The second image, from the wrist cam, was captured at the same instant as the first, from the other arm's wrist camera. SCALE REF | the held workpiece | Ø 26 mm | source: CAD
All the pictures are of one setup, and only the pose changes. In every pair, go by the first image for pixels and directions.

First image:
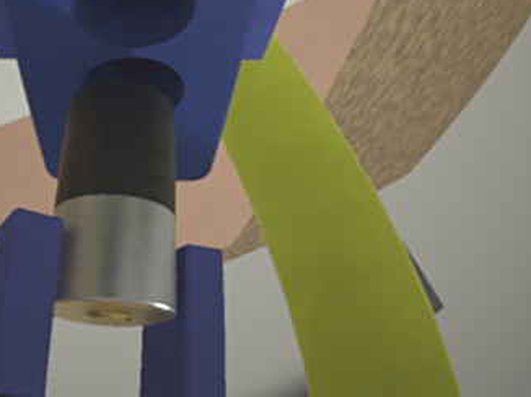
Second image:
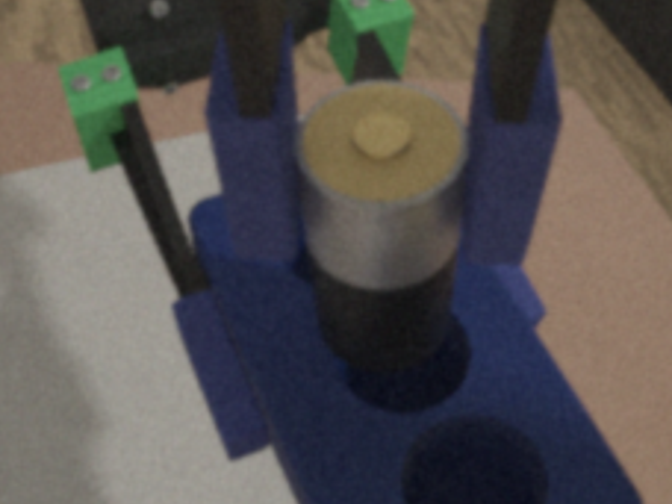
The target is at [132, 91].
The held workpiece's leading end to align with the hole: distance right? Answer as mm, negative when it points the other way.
3

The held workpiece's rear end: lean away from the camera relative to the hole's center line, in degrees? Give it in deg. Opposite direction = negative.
-1

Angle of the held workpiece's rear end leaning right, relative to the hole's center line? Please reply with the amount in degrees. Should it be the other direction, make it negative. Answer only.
-2

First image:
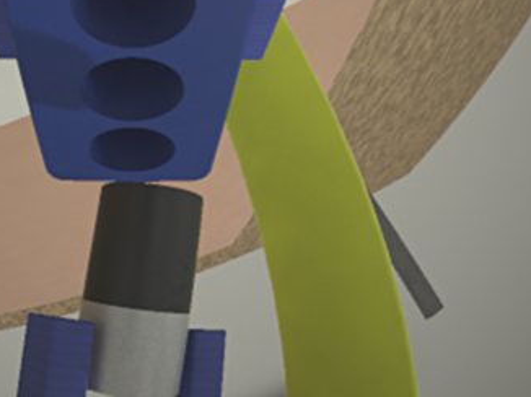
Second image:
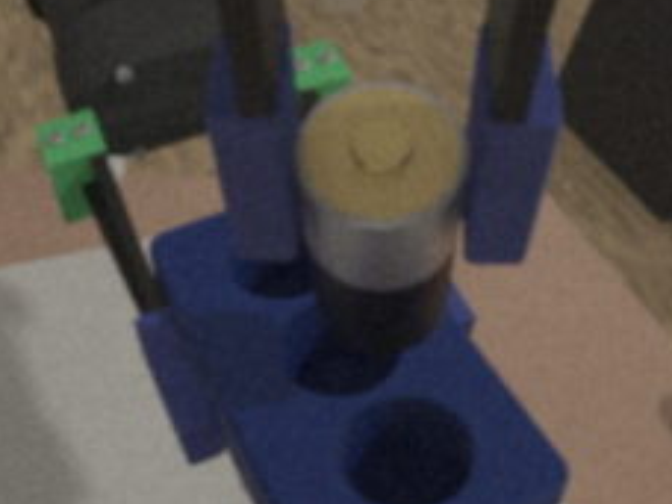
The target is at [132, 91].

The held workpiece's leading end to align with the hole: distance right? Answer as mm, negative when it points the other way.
-5

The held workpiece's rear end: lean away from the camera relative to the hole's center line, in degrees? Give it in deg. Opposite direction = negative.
14

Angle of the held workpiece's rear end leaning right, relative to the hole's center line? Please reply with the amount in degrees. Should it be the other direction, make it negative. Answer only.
-9

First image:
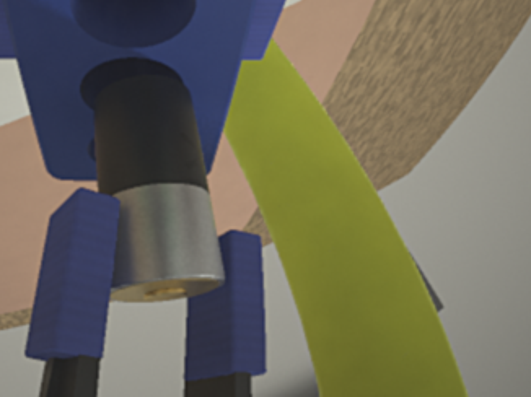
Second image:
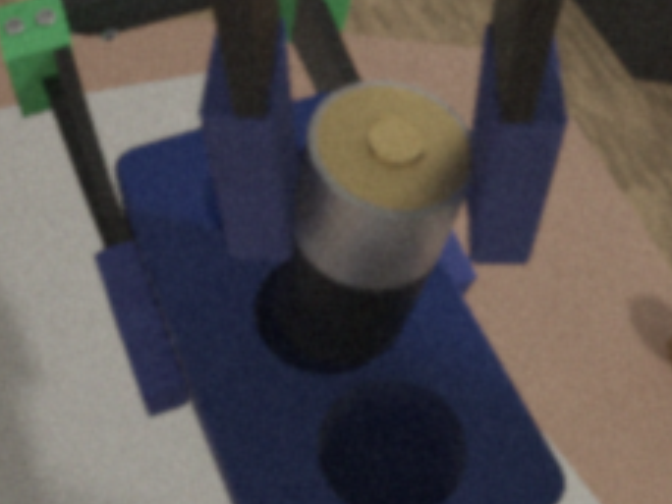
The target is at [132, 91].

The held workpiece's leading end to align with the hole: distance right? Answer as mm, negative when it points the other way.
-3

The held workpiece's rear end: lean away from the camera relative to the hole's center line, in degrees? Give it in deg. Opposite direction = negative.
3

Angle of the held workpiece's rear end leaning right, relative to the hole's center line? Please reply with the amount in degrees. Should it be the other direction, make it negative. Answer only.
5

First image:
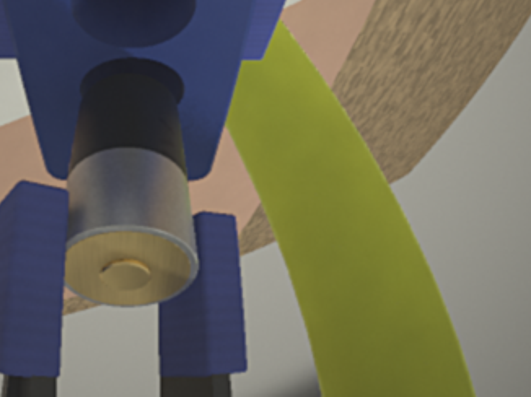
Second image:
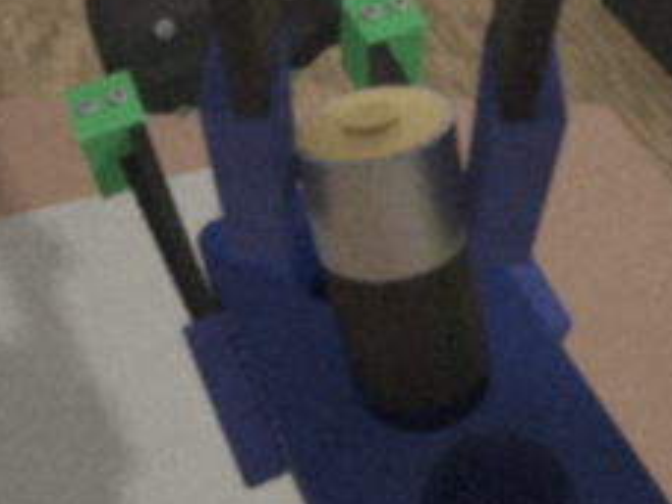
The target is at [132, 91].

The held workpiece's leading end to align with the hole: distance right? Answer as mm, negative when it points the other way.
1

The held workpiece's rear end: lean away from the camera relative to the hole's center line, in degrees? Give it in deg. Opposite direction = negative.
-20

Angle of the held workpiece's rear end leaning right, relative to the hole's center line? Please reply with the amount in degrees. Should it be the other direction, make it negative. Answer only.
0

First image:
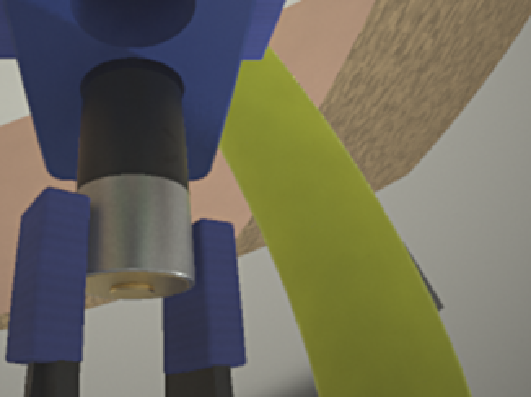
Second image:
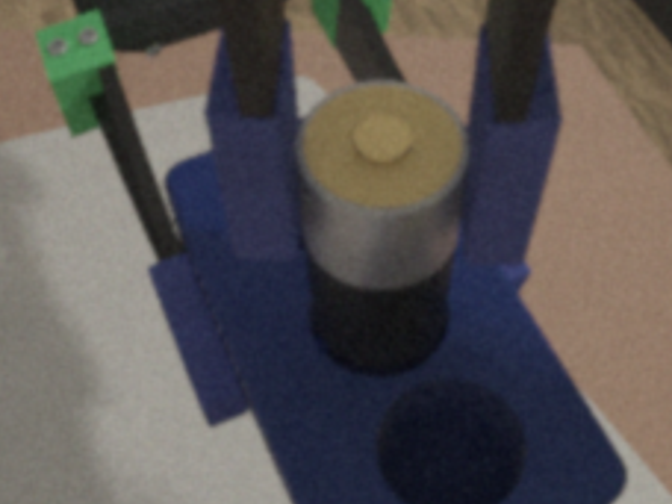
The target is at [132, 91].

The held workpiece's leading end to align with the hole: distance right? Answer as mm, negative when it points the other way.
0

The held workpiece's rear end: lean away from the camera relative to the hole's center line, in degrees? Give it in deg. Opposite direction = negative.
0

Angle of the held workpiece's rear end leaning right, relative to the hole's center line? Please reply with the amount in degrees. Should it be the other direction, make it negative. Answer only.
0

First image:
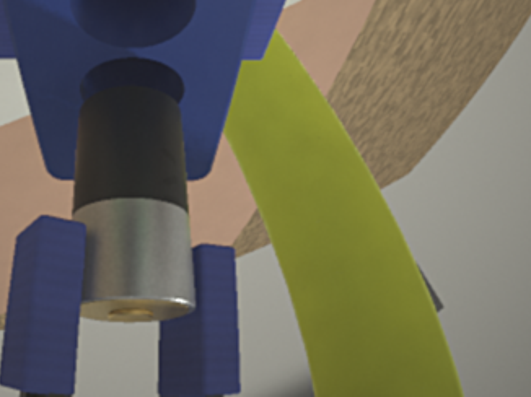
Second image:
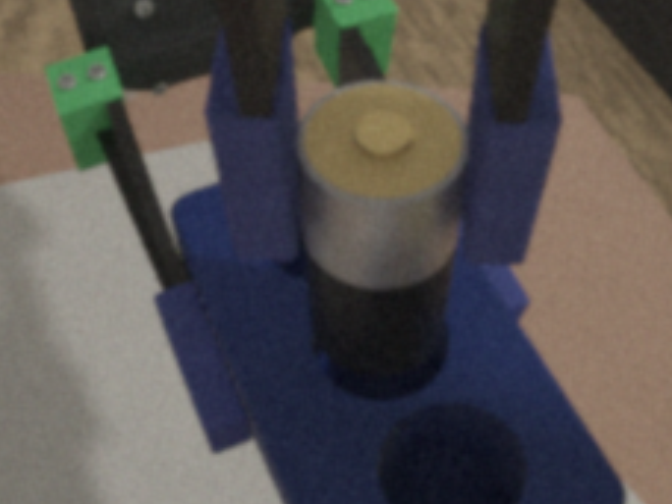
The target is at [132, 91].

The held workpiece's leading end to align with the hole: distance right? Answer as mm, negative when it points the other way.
1

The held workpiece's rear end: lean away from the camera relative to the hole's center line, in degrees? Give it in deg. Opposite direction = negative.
0

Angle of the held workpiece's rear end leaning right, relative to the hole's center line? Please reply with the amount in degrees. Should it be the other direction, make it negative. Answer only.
0
